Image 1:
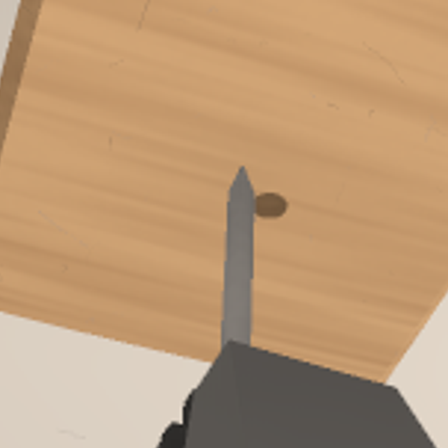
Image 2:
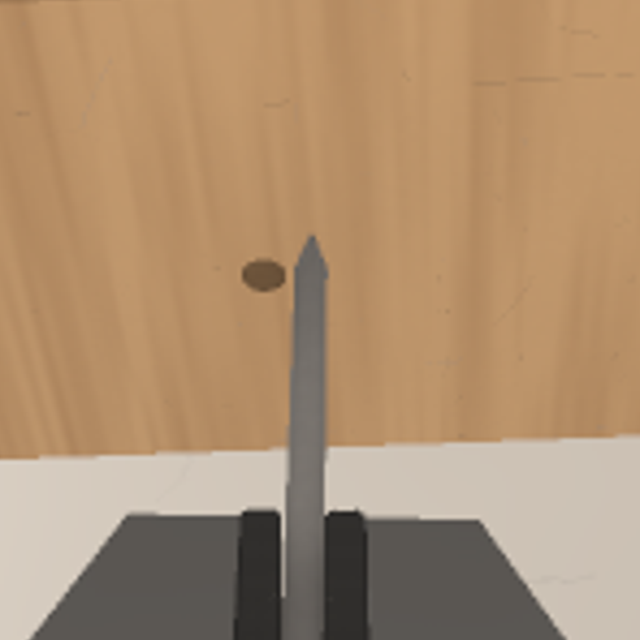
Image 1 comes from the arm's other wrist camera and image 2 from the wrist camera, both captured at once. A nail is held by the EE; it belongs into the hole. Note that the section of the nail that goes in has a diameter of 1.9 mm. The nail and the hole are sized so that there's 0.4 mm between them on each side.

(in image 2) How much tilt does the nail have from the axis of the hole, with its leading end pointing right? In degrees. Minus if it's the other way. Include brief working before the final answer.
Leading end at (311, 236)
20 mm back along its center line: (305, 506)
If it were straight, that would be at (307, 506)
The difference has a component of 2.6 px left
At about 20.5 px/mm, that's 2.6 / 20.5 = 0.1 mm
Its rear end leans asin(0.1 / 20) = 0° that way
Answer: 0

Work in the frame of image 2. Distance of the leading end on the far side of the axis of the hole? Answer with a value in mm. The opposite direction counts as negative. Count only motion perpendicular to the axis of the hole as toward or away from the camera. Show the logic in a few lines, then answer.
Image 2: leading end at (311, 236), hole at (264, 275)
Image 1: leading end at (242, 167), hole at (269, 205)
Let g be the gap along the axis, d the offset away from image 2's camera, and s the offset to the right in image 2
s ≈ 2.8 mm
In image 2 it looks -2.5 mm out along the axis: 0.69 g + 0.73 d - 0.02 s = -2.5
In image 1 it looks -2.0 mm across the axis (right is positive): 0.91 d + 0.43 s = -2.0
Solving: g = 0.2 mm, d = -3.5 mm
Answer: -3.5

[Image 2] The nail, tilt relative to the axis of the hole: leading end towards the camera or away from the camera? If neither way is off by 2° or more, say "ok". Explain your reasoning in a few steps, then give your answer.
Leading end at (311, 236)
20 mm back along its center line: (305, 506)
If it were straight, that would be at (307, 506)
The difference has a component of 0.1 px towards the camera
At about 12.77 px/mm, that's 0.1 / 12.77 = 0.0 mm
Its rear end leans asin(0.0 / 20) = 0° that way
Answer: ok

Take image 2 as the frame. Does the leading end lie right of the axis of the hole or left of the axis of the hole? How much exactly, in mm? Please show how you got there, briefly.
Leading end at (311, 236), hole at (264, 275)
Gap along the axis ≈ 0.2 mm
Pushed straight in, it lands at (311, 234)
Its miss has a component of 46.5 px right
Scale that way ≈ 16.63 px/mm
Offset = 46.5 / 16.63 = 2.8 mm
Answer: right, 2.8 mm
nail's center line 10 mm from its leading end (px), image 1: (238, 268)
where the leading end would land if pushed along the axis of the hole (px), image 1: (242, 165)

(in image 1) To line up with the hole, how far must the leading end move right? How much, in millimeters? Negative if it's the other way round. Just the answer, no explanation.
2.1

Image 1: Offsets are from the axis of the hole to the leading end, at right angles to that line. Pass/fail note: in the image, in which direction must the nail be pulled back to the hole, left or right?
Right
